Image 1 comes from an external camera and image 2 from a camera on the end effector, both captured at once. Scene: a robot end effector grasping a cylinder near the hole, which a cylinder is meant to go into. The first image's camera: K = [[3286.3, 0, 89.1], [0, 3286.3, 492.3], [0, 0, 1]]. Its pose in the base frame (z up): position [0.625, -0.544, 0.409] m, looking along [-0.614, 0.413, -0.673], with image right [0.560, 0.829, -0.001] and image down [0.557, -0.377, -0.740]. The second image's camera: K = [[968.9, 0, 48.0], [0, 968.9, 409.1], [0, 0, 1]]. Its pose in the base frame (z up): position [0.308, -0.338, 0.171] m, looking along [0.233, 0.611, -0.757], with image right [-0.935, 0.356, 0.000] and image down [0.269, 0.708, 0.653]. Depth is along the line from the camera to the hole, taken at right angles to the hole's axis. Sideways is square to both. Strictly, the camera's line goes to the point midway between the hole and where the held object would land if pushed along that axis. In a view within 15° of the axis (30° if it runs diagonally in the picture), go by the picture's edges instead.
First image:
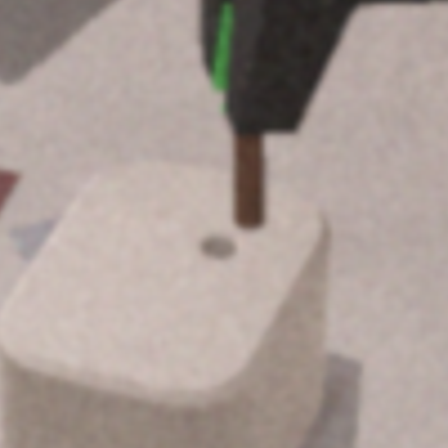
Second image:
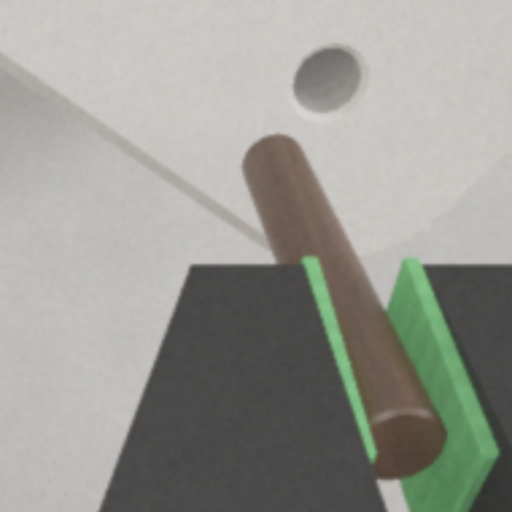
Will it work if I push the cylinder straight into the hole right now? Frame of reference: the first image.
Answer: Not yet. Swing the cylinder's back end 2.4 deg to the right, pivoting on its tip. Shift the cylinder 4.5 mm to the left and 4.7 mm further from the camera. Then slide it straight in.
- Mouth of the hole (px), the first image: (219, 245)
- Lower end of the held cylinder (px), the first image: (249, 221)
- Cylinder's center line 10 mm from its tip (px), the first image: (248, 169)
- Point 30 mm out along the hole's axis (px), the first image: (224, 88)
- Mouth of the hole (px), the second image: (328, 84)
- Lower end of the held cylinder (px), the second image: (272, 162)
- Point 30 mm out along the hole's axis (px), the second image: (435, 279)
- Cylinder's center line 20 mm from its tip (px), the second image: (330, 294)
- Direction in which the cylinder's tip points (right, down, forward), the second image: [-0.01, -0.62, 0.78]
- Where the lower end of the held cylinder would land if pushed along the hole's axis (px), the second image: (255, 117)
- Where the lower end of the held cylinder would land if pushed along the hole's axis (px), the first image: (247, 265)
